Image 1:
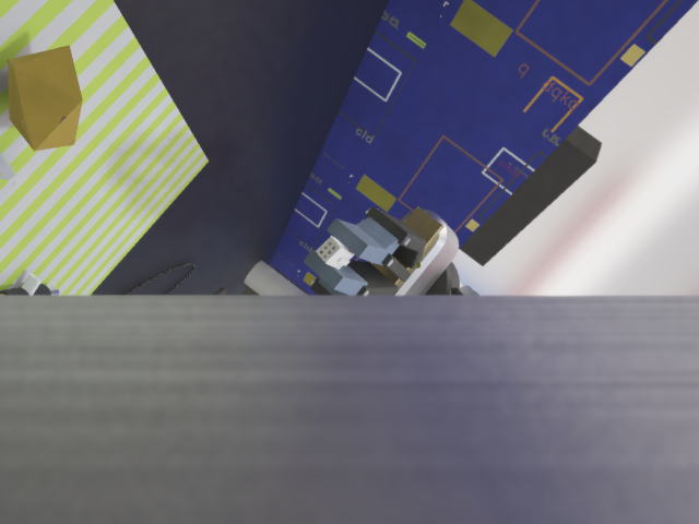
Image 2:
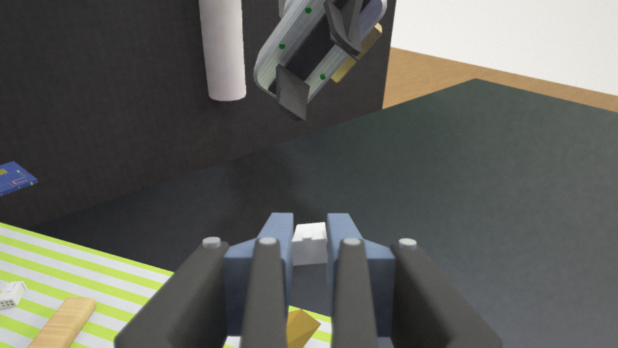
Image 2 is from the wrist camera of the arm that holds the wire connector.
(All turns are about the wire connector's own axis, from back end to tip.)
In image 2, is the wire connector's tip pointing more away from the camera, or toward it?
away

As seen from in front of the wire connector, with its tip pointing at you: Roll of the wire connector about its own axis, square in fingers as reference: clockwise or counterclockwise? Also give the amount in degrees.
clockwise, 7.2°

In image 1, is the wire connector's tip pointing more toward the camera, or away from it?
toward
